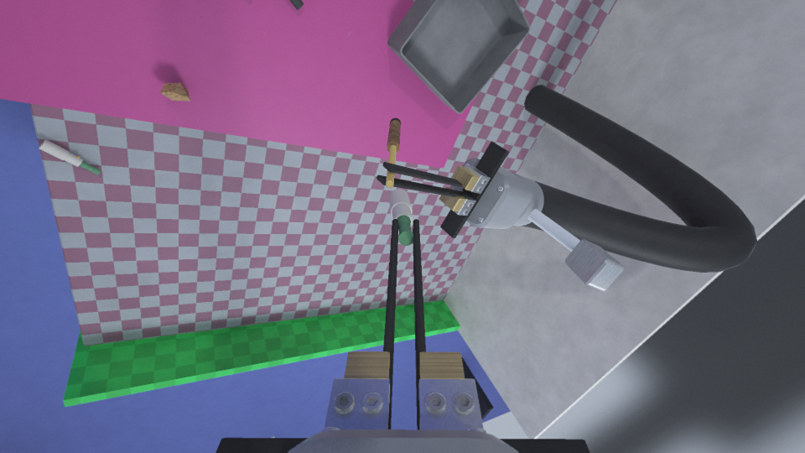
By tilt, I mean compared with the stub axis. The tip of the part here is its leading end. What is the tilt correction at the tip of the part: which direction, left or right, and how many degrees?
Right, 4.6°
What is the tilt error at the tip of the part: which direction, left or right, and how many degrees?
Left, 4.6°
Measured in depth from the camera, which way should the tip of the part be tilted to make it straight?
Toward the camera
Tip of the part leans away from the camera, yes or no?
Yes
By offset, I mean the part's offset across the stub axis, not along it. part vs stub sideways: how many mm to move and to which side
7 mm, left
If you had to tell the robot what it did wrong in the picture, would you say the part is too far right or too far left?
I'd say it's too far right.
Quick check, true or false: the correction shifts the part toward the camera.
True
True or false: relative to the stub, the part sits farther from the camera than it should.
True
